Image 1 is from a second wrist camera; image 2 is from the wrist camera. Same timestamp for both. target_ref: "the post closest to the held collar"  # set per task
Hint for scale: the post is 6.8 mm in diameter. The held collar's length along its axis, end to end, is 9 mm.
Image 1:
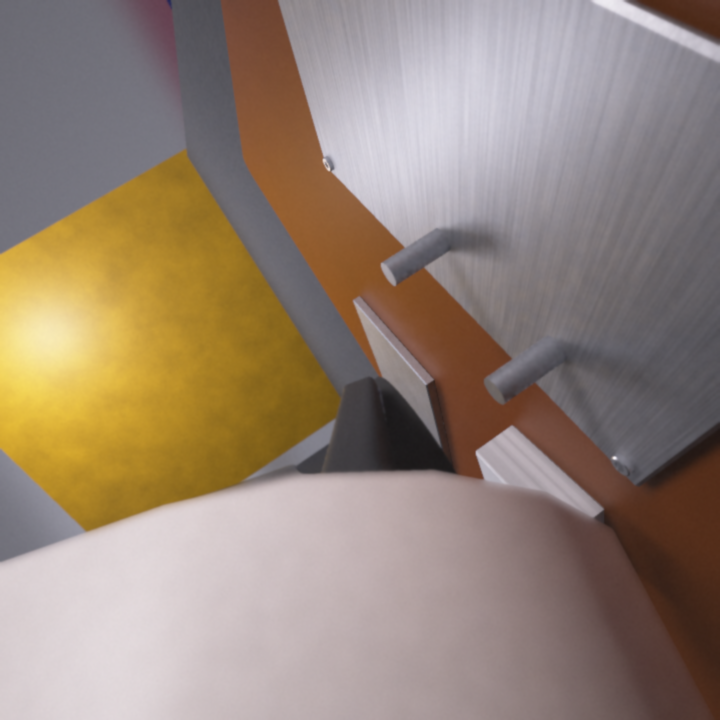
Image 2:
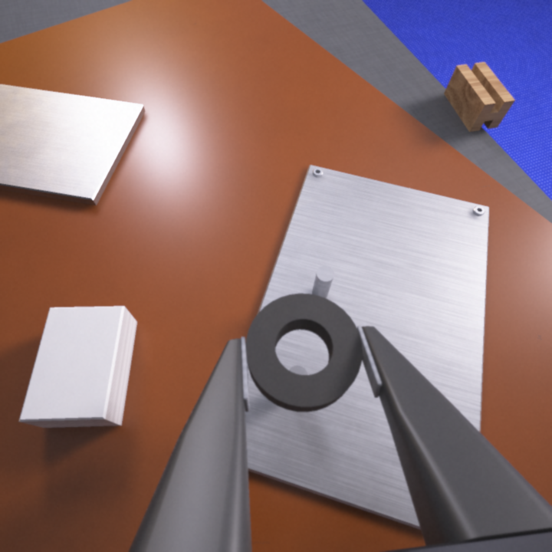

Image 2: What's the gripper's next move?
It's lined up and straight, so slide it straight on.

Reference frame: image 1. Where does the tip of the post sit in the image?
(494, 391)

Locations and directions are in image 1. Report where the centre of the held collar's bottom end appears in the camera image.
(420, 437)

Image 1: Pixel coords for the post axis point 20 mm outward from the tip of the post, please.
(418, 444)

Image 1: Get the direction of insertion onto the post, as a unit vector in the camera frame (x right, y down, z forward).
[0.83, -0.55, 0.12]

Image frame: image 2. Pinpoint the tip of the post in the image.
(297, 375)

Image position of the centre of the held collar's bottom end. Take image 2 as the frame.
(301, 355)

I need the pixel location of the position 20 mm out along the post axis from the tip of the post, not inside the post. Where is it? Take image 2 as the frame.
(302, 358)

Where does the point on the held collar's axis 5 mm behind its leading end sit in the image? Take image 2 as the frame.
(303, 350)

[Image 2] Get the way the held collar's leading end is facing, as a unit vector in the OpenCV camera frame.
[-0.02, 0.48, 0.88]

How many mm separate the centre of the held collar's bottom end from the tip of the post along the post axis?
18.7 mm

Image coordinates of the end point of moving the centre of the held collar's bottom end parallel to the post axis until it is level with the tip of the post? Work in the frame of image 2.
(297, 371)

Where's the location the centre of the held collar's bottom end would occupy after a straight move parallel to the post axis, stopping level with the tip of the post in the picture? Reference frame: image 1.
(490, 388)
